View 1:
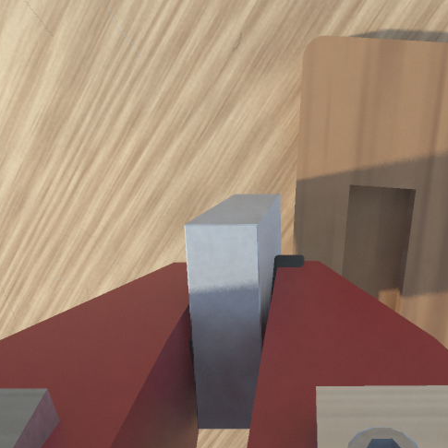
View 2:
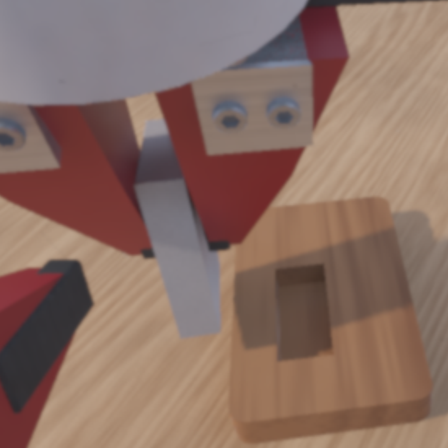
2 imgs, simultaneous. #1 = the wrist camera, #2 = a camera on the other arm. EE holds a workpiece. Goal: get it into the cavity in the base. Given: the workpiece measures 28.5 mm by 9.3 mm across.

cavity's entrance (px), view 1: [374, 261]
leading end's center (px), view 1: [259, 262]
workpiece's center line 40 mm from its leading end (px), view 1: [228, 327]
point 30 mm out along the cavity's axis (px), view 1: [386, 315]
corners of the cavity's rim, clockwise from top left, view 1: [349, 184], [416, 189], [397, 331], [337, 326]
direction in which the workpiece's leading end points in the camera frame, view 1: [0.02, -0.25, 0.97]
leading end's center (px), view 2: [201, 297]
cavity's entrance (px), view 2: [302, 308]
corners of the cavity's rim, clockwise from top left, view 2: [275, 268], [324, 263], [333, 354], [277, 361]
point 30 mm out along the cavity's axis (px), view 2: [287, 221]
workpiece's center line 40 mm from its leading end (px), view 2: [165, 155]
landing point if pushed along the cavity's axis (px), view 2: [208, 318]
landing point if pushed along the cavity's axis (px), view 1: [264, 251]

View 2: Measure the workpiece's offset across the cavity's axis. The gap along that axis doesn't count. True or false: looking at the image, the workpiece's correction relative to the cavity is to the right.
True

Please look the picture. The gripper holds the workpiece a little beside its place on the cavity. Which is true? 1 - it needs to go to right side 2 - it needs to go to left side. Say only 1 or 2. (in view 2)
1

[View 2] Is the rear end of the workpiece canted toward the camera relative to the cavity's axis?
no

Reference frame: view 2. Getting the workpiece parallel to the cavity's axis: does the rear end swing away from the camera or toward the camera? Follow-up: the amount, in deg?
toward, 4.8°

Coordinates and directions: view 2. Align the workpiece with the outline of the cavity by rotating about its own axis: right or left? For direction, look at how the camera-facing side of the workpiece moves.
left
